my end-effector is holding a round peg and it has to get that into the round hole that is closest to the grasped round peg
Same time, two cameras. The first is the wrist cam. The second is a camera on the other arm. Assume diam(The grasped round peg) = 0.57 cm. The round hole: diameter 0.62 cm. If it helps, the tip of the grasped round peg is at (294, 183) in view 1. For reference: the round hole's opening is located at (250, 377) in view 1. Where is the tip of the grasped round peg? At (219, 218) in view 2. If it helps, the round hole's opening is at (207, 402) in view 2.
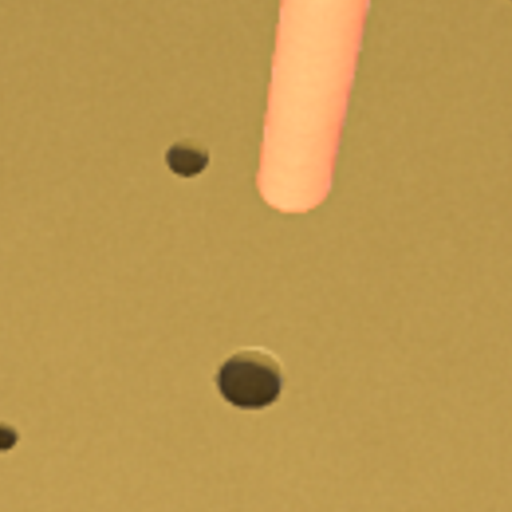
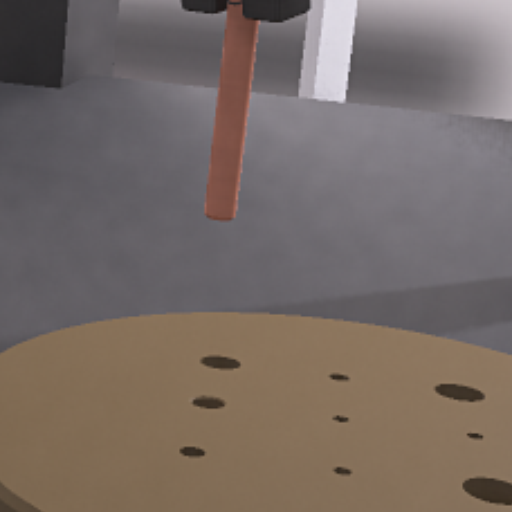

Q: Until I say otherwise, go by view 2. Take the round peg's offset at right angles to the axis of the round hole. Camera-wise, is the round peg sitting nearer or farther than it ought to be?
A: nearer
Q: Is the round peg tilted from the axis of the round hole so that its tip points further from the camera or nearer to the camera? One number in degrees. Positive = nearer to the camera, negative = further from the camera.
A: -1
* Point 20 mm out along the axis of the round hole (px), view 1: (268, 291)
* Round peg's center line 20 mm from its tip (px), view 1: (317, 46)
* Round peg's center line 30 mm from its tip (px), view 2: (239, 51)
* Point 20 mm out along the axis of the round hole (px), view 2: (219, 298)
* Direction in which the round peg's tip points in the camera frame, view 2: [-0.12, 0.98, 0.18]
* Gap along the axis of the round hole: 35 mm
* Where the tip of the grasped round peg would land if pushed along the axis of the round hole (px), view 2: (199, 405)
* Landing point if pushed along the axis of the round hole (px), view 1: (259, 354)
